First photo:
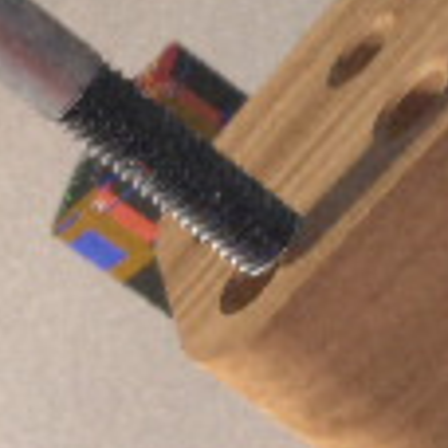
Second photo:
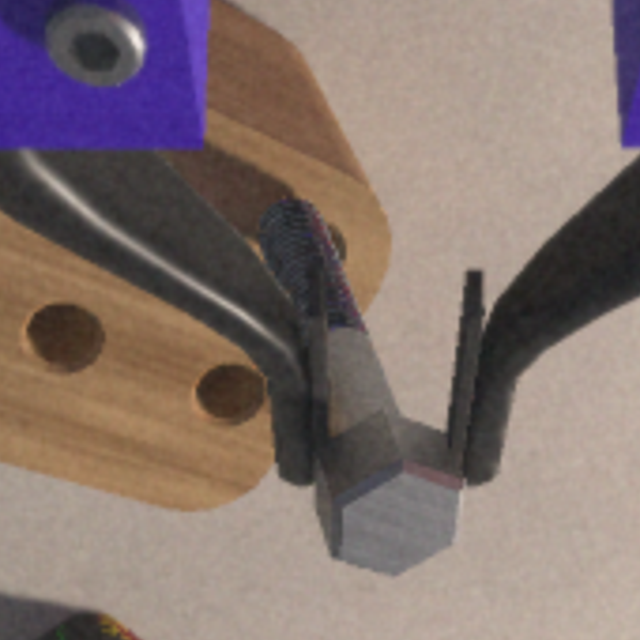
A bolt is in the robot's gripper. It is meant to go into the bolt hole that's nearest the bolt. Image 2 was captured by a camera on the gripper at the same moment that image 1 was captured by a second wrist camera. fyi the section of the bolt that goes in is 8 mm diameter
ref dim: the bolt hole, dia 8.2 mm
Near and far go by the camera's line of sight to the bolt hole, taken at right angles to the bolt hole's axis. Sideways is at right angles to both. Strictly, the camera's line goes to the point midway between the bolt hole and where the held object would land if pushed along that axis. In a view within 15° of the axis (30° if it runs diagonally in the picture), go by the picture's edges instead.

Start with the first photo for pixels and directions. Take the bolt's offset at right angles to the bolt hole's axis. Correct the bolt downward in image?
Yes
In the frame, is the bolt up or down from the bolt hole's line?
It's up from the line in the frame.
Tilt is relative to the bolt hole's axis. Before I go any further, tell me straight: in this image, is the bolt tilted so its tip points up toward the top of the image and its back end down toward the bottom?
No
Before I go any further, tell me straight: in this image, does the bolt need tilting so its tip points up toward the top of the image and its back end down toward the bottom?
Yes
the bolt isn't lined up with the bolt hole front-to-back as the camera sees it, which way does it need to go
back, away from the camera
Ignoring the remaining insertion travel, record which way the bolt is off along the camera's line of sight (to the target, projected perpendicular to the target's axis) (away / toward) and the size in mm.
Toward, 3.6 mm
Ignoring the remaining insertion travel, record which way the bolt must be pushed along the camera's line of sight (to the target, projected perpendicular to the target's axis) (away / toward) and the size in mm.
Away, 3.6 mm
